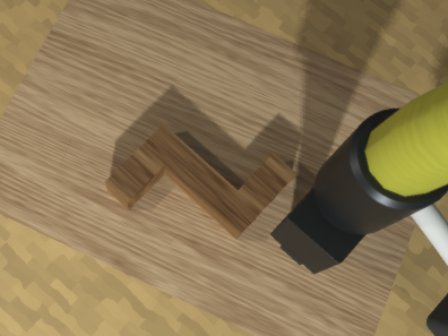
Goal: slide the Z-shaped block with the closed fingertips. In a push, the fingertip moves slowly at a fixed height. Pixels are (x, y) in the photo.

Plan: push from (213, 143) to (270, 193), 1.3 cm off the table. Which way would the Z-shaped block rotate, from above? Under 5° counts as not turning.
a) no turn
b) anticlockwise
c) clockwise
c
